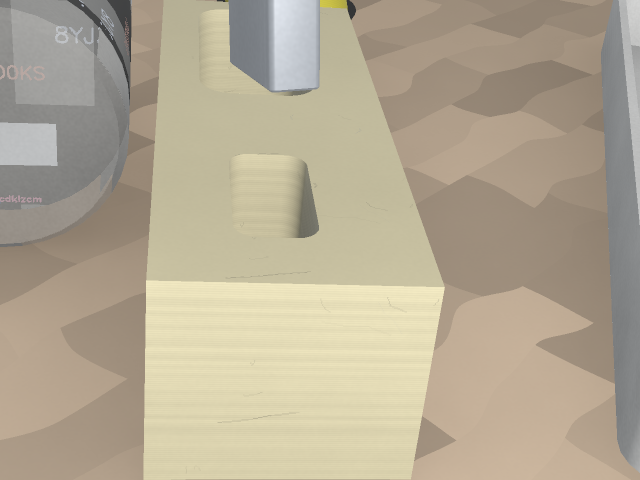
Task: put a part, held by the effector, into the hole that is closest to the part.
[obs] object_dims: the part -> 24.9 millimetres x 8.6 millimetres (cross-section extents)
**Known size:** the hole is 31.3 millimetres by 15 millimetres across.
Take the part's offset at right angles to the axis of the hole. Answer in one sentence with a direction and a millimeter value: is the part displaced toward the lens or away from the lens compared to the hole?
It is displaced 1.5 mm toward the lens.
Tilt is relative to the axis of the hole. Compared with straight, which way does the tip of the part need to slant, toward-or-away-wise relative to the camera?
Away from the camera
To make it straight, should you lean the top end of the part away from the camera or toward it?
toward
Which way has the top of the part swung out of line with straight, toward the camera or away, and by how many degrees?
Away from the camera, 10°
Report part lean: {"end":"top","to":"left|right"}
{"end":"top","to":"left"}
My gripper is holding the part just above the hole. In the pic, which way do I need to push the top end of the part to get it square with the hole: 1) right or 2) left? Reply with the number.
1
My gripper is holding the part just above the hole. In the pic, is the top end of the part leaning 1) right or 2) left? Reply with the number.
2
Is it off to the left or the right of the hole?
left
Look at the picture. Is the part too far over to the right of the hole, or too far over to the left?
left
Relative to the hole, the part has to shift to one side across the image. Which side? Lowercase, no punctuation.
right
